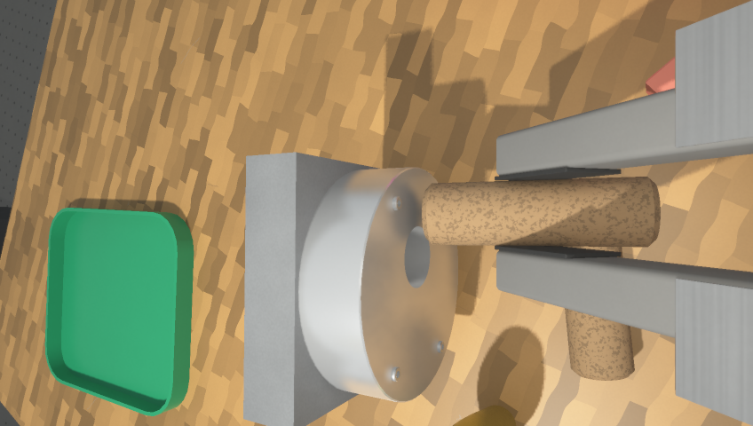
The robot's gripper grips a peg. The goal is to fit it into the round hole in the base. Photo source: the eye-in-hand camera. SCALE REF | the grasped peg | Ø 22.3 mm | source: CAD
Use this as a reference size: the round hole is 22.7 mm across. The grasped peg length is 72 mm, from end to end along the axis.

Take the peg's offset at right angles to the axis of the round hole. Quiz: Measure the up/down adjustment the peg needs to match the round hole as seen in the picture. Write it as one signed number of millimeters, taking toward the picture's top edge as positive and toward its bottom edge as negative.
-15.7 mm
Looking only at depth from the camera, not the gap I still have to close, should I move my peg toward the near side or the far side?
Toward the far side.
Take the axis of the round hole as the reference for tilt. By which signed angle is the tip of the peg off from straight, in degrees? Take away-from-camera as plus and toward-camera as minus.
-11°
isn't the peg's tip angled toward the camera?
yes
